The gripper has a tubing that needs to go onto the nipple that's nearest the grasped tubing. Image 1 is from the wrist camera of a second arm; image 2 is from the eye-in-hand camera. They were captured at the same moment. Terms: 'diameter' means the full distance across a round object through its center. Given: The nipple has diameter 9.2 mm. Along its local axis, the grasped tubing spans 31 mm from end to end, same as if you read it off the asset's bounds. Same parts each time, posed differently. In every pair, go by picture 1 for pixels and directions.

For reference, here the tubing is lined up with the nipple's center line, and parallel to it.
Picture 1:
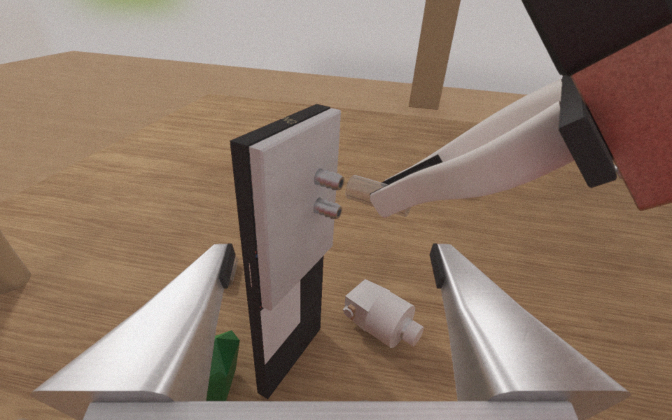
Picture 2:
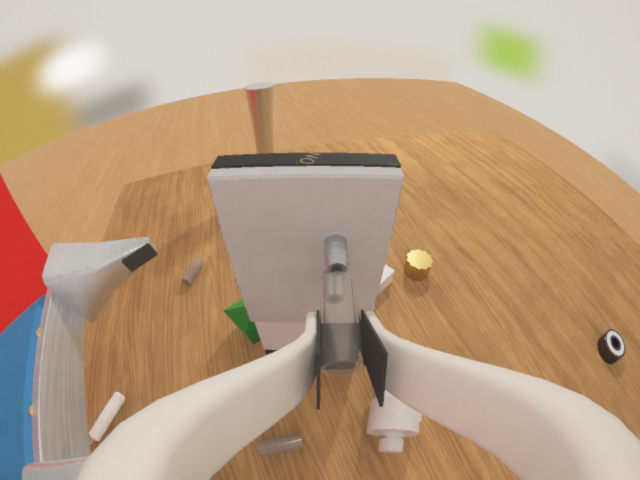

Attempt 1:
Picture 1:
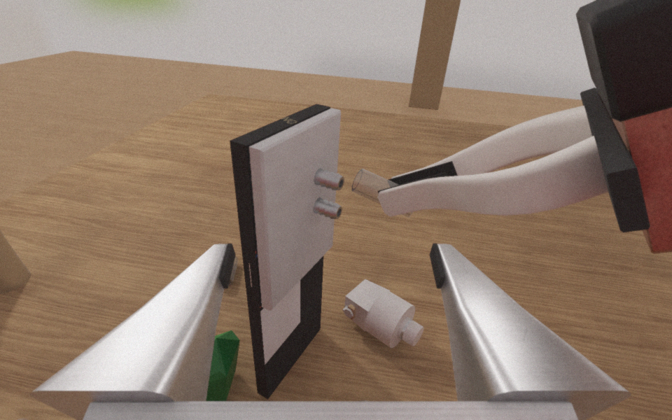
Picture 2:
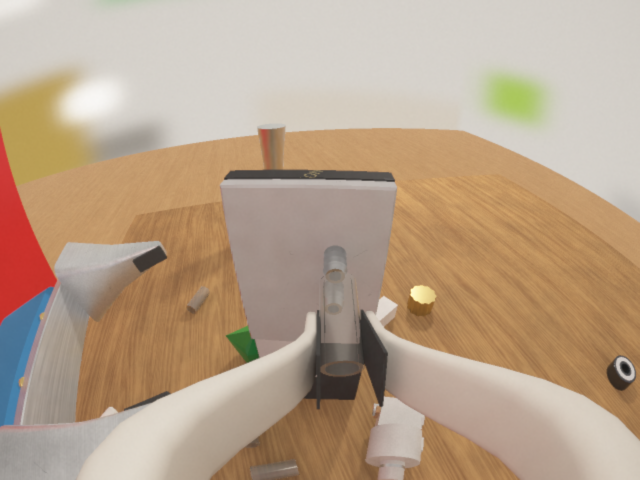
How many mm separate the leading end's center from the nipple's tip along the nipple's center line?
8.5 mm
